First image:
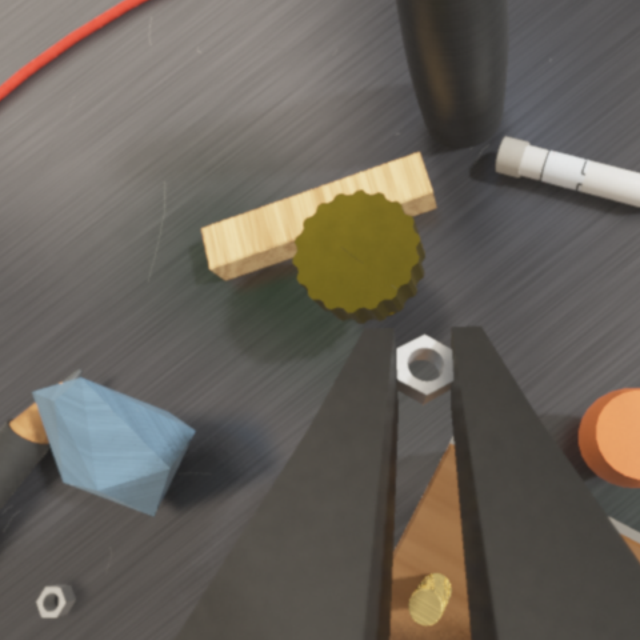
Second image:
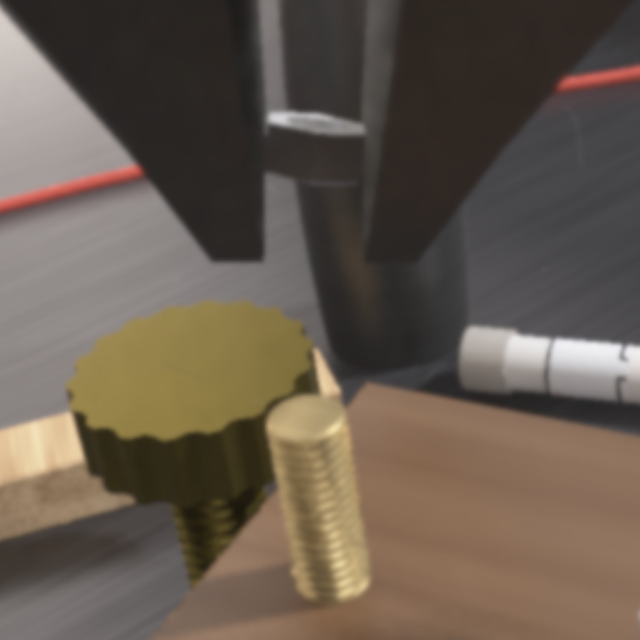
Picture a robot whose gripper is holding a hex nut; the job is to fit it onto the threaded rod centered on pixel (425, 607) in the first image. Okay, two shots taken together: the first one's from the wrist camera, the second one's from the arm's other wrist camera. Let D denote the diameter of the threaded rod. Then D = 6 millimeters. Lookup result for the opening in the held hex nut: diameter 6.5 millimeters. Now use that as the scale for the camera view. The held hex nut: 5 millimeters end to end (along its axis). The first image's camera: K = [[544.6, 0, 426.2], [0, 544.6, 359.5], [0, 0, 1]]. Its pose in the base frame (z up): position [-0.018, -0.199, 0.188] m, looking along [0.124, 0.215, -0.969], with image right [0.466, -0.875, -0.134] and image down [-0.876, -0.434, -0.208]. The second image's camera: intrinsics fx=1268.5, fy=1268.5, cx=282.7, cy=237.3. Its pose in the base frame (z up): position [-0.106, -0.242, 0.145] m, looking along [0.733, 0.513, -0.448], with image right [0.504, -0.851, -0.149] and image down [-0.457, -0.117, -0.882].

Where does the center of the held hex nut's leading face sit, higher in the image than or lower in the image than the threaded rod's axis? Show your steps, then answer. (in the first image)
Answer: Leading end at [422, 376], threaded rod at [425, 607]
Gap along the axis ≈ 1.9 mm
Pushed straight on, it lands at [423, 378]
Its miss has a component of 228.8 px toward the top of the picture
Scale that way ≈ 5.89 px/mm
Offset = 228.8 / 5.89 = 38.8 mm
=> Higher
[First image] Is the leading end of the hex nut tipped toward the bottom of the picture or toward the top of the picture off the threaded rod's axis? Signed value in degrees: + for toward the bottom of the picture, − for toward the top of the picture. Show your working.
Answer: Leading end at [422, 376]
10 mm back along its center line: [429, 351]
If it were straight, that would be at [413, 364]
The difference has a component of 13.6 px toward the top of the picture
At about 6.06 px/mm, that's 13.6 / 6.06 = 2.2 mm
Its tail end leans asin(2.2 / 10) = 13° that way, so its leading end points toward the bottom of the picture
=> 13
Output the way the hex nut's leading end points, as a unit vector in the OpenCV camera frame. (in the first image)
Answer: [-0.13, 0.42, 0.90]
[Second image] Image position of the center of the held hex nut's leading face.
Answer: [310, 173]
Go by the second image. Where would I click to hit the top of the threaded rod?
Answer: [305, 416]
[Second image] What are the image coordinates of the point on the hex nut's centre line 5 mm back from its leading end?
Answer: [317, 124]
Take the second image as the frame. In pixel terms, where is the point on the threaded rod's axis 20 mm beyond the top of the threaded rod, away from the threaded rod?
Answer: [262, 168]
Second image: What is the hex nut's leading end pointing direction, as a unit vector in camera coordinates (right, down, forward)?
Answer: [-0.13, 0.96, 0.25]
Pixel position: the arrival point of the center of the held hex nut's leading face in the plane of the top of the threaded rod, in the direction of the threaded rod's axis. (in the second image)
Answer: [313, 190]
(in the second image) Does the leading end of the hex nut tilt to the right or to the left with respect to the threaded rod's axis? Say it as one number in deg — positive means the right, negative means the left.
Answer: -16
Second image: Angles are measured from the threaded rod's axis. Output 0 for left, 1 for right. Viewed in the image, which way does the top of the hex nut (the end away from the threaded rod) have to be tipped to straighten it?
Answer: 0
